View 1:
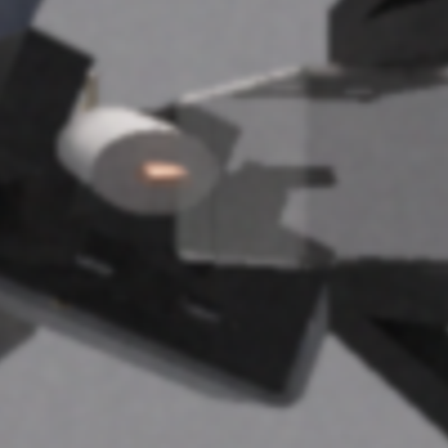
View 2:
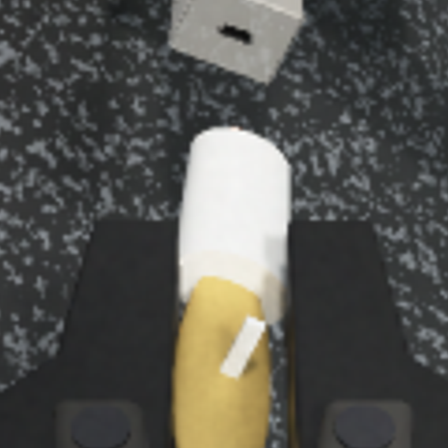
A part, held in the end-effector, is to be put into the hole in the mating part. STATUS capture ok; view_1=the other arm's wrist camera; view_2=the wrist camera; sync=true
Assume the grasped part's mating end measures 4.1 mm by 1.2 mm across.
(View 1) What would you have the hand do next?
Swing the part's rear end 7 degrees toward the bottom of the picture and 6 degrees to the near side, pivoting on its tip. Move the part 0.5 mm toward the bottom of the picture and 0.8 mm to the far side. Then slide it straight in.
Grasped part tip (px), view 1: [171, 180]
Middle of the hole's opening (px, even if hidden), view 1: [271, 178]
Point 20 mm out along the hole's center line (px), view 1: [190, 185]
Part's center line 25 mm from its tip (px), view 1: [124, 153]
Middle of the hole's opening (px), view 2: [236, 33]
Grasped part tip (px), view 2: [242, 134]
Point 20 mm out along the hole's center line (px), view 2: [234, 121]
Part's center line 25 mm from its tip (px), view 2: [233, 243]
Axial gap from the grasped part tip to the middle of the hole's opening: 22.9 mm
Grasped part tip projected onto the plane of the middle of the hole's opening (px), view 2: [243, 33]
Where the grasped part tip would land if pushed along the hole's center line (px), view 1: [261, 171]
